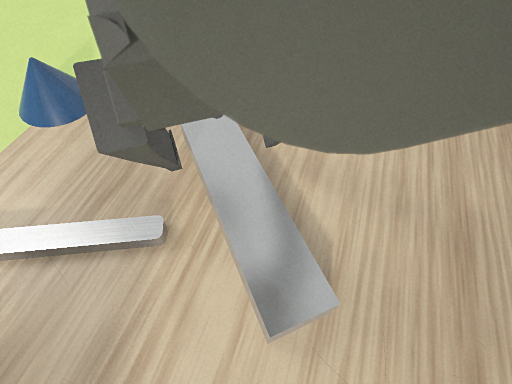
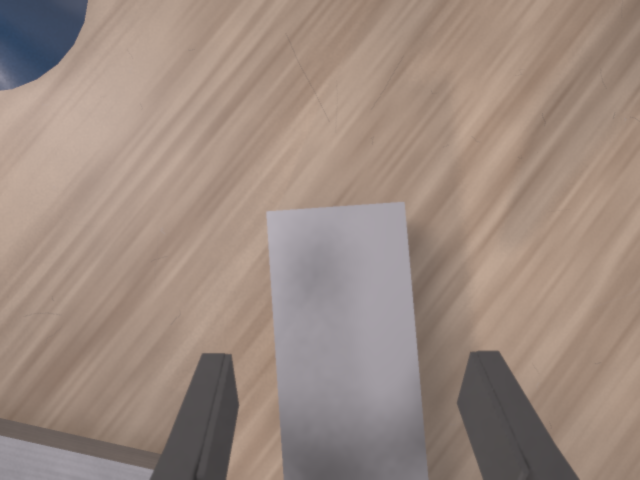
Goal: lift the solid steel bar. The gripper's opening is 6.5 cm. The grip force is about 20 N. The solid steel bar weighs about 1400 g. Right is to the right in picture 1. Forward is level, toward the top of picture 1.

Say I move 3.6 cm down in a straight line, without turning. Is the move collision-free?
No
